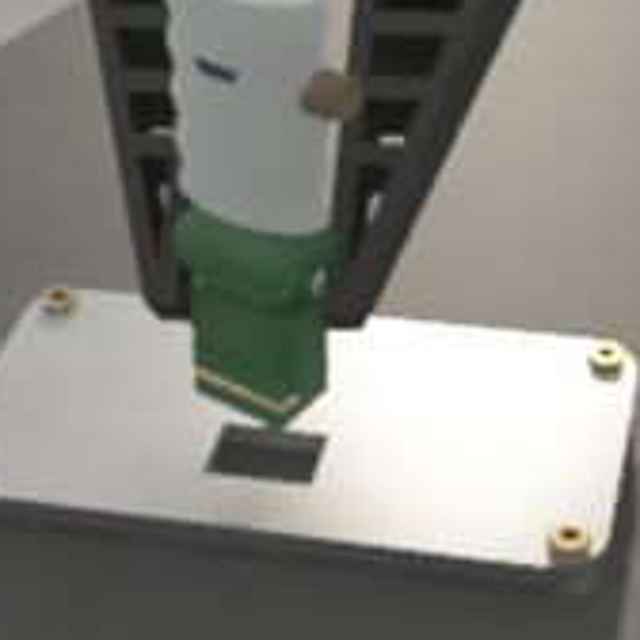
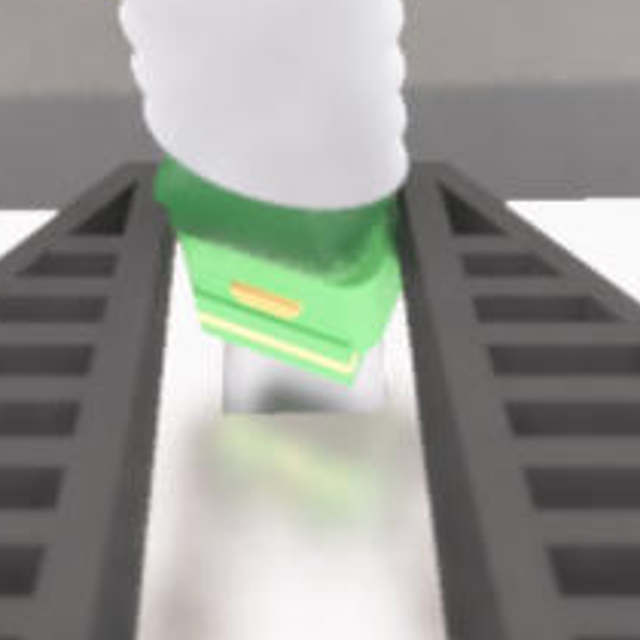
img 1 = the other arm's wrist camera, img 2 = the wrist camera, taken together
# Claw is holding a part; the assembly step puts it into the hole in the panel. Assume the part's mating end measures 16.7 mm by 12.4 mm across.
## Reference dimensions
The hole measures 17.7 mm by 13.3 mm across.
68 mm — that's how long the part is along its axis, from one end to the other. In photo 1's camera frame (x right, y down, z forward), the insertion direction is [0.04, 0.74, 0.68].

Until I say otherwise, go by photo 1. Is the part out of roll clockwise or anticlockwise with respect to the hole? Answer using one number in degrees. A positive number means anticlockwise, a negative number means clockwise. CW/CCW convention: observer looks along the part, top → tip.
-23

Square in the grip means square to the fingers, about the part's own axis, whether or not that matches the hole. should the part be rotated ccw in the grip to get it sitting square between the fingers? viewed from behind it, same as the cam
yes

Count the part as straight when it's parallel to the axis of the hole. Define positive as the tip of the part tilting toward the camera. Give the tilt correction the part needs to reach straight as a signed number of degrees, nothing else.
3

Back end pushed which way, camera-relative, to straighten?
Away from the camera.
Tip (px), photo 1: (262, 392)
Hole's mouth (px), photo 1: (266, 453)
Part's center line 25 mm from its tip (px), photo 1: (256, 257)
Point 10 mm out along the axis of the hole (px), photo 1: (263, 402)
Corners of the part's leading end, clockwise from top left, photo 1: (198, 393), (245, 354), (327, 391), (281, 432)
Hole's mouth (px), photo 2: (303, 354)
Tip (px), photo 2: (299, 311)
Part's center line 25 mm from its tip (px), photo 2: (281, 190)
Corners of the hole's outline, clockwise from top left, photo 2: (223, 299), (381, 297), (385, 412), (221, 414)
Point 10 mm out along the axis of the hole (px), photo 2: (300, 318)
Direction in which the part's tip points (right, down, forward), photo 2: [0.08, 0.59, 0.80]
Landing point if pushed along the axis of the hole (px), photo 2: (303, 354)
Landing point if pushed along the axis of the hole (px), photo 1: (266, 453)
